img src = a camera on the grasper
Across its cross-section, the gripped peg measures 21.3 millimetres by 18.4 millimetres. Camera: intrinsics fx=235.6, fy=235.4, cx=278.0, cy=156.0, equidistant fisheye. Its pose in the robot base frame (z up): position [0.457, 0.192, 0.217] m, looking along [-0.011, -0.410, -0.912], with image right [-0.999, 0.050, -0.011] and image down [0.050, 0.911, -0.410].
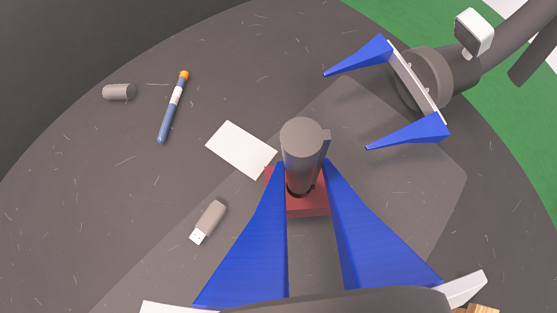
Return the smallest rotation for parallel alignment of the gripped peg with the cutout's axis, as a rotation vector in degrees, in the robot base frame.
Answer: [5, -4, 0]

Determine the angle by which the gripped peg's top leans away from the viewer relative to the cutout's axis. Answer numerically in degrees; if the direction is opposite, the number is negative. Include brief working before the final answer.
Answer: If it were straight, the gripped peg would be seen about 18° from end-on
It's seen about 12° from end-on
Its top leans 18 - 12 = 6° toward the viewer, so its tip points away from the viewer
=> -6

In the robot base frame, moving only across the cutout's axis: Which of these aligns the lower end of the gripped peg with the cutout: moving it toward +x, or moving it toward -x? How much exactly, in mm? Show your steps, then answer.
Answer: Move to the right ≈ 0.3 mm, along [-0.95, 0.30, 0.00]
Move away from the viewer ≈ -1.0 mm, along [-0.30, -0.95, 0.00]
x: 0.3 × -0.95 + -1.0 × -0.3 = 0.0 mm
=> 0.0 mm

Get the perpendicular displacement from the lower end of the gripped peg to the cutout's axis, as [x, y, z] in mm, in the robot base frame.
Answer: [0.0, 1.0, 0.0]

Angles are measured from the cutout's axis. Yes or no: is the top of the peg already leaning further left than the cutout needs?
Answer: yes

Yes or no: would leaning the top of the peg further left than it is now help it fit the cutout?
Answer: no
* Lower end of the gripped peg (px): (299, 182)
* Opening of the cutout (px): (298, 186)
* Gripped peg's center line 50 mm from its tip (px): (300, 163)
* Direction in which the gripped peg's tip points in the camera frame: [0.07, 0.32, 0.94]
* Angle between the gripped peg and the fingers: 51 degrees
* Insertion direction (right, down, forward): [0.01, 0.41, 0.91]

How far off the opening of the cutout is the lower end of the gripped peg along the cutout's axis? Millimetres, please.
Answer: Can't tell exactly at this size: about 0 to 13 mm. A closer look would settle it.
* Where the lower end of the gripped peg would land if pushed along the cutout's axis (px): (298, 184)
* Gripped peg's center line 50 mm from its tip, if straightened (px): (305, 155)
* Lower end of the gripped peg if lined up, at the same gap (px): (299, 183)
